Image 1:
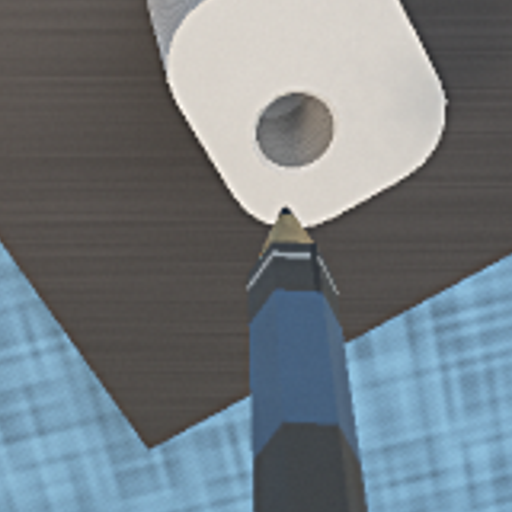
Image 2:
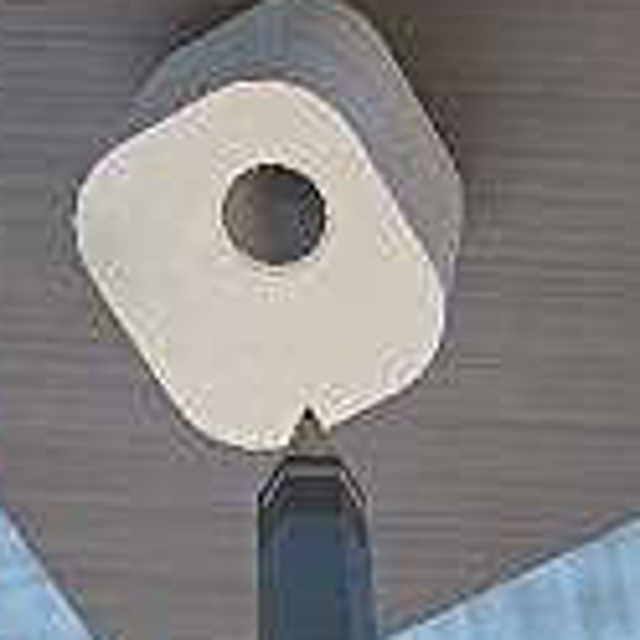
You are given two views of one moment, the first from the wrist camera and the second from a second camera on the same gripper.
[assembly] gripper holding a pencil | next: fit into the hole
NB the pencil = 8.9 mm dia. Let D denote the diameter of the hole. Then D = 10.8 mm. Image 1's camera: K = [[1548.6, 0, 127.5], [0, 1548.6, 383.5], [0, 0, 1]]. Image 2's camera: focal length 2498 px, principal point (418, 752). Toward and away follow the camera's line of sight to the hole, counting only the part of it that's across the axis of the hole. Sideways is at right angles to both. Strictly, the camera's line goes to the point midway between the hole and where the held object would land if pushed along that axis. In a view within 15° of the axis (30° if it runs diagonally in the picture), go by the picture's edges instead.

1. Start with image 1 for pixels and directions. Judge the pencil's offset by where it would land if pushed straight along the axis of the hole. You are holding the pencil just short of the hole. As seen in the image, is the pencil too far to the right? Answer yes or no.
No

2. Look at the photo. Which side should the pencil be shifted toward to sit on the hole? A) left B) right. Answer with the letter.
B

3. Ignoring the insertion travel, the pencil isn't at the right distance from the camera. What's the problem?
It's too close to the camera.

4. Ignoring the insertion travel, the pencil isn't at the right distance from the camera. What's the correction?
Move it farther from the camera.

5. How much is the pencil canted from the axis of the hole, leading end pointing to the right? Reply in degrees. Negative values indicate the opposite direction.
6

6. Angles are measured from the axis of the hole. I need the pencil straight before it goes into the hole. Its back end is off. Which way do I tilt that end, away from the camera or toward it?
Away from the camera.

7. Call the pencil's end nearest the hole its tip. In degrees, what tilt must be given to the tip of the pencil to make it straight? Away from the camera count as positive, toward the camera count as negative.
-3°
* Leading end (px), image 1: (285, 209)
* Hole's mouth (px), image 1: (296, 132)
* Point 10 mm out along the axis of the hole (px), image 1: (308, 159)
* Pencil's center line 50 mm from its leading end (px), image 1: (304, 437)
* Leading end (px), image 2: (308, 412)
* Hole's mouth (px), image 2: (273, 217)
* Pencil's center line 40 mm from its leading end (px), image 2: (316, 620)
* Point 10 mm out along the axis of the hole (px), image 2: (261, 249)
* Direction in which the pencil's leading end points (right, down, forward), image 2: [-0.05, -0.51, 0.86]
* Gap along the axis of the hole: 38.3 mm
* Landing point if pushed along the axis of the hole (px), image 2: (347, 270)
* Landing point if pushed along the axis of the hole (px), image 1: (241, 96)
